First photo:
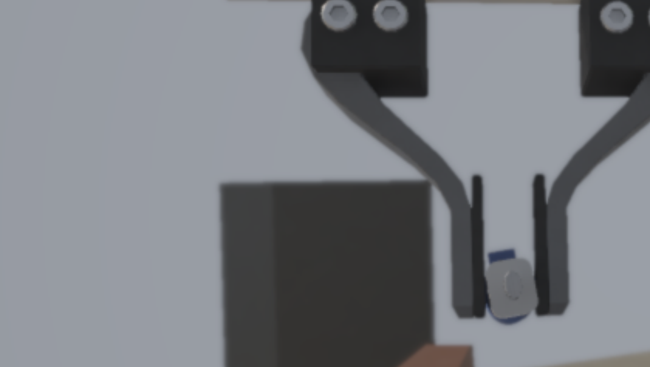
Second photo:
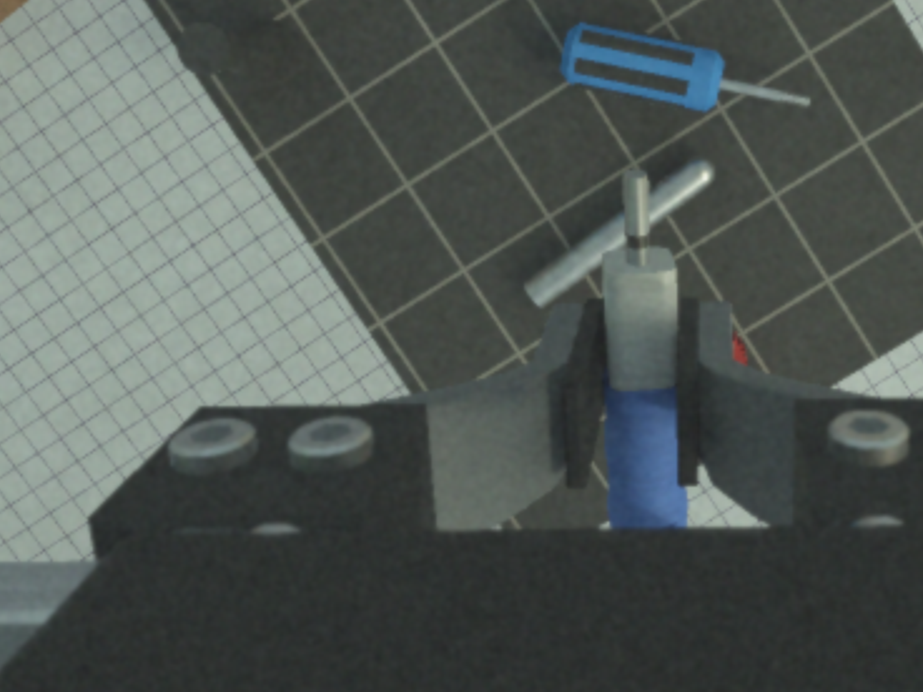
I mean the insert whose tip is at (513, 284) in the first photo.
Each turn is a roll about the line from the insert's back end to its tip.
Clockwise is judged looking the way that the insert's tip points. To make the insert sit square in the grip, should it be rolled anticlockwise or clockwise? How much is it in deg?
9° anticlockwise
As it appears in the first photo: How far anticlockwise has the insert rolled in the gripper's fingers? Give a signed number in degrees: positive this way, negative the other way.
9
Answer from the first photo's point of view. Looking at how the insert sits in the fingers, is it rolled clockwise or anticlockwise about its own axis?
anticlockwise
